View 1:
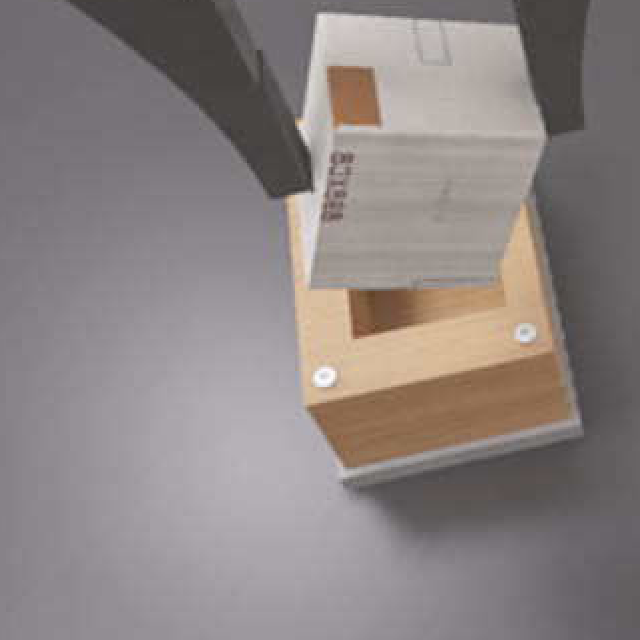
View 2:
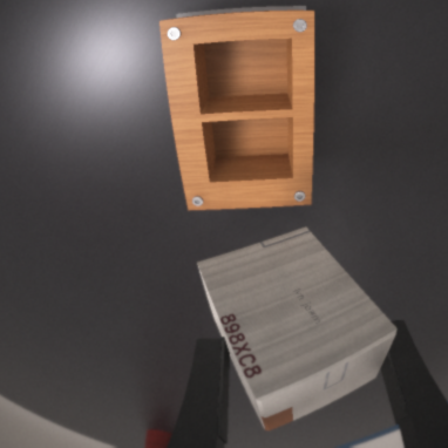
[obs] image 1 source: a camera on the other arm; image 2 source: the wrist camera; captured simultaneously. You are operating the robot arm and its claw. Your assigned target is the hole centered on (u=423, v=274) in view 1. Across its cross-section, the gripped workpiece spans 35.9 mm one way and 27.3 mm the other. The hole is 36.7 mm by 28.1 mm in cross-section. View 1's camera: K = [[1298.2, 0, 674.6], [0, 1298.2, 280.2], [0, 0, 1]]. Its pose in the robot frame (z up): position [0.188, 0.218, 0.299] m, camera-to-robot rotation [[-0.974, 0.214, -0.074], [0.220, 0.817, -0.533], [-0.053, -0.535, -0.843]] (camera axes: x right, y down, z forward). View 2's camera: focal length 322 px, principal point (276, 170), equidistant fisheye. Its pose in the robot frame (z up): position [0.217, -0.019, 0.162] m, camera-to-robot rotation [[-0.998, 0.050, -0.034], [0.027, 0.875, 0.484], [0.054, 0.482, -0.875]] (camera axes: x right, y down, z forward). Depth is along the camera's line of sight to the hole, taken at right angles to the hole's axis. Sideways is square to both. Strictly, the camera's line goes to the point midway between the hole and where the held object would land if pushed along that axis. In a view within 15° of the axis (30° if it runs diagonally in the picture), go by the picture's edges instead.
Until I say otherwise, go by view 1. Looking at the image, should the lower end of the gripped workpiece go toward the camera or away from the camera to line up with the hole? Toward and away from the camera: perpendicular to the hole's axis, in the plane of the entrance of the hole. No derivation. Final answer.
Away

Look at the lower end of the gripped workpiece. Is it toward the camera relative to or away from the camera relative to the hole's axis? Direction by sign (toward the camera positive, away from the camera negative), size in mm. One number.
21.8
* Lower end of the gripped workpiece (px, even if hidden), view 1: (393, 234)
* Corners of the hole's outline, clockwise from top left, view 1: (342, 243), (490, 211), (507, 306), (352, 340)
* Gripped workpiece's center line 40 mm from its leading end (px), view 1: (426, 97)
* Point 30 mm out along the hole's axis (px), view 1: (393, 200)
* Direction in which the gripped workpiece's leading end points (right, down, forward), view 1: [-0.31, 0.58, 0.75]
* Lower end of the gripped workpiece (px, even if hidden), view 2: (256, 272)
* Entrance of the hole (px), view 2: (249, 151)
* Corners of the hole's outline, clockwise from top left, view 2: (201, 122), (292, 117), (293, 178), (209, 182)
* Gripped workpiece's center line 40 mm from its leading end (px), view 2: (317, 370)
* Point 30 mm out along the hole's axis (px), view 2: (247, 189)
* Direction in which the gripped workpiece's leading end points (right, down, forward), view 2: [-0.42, -0.43, 0.80]
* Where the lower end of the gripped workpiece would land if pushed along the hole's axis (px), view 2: (256, 195)
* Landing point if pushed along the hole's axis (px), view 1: (441, 350)
